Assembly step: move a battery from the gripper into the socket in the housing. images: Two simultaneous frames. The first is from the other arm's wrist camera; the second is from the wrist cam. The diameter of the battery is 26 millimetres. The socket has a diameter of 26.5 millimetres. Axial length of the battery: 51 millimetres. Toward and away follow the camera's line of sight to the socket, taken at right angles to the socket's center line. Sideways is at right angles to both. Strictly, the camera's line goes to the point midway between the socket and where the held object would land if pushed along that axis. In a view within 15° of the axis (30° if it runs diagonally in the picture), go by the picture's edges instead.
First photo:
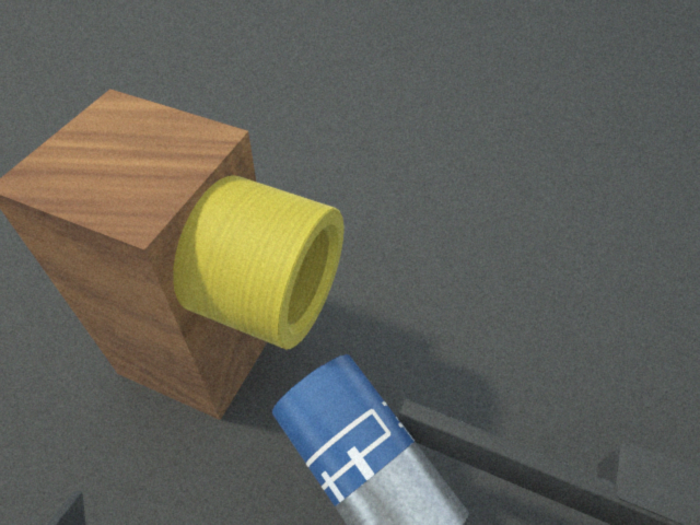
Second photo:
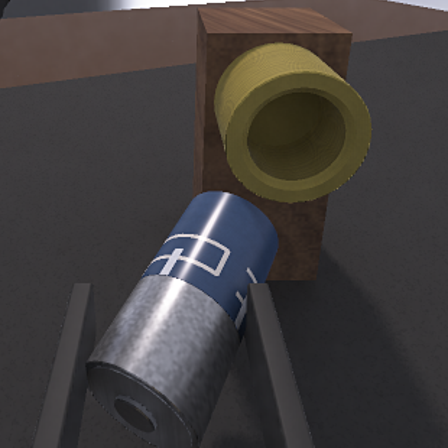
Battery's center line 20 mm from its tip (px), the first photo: x=355, y=444
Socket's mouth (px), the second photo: x=298, y=141
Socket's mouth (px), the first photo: x=314, y=279
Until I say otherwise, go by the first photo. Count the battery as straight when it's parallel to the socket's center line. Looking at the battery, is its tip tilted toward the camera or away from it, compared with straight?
away
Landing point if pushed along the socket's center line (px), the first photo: x=290, y=374
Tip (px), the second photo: x=231, y=228
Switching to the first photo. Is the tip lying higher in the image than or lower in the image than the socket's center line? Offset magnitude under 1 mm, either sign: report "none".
Lower
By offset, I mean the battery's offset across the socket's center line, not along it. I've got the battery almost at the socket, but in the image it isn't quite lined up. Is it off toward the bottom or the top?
bottom
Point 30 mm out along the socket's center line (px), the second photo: x=337, y=206
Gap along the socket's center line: 6.5 mm
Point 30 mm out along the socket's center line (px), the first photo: x=423, y=319
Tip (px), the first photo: x=311, y=383
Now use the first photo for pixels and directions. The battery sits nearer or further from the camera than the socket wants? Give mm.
Further, 12.4 mm.
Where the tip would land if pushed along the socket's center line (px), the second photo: x=228, y=214
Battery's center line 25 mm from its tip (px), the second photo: x=192, y=303
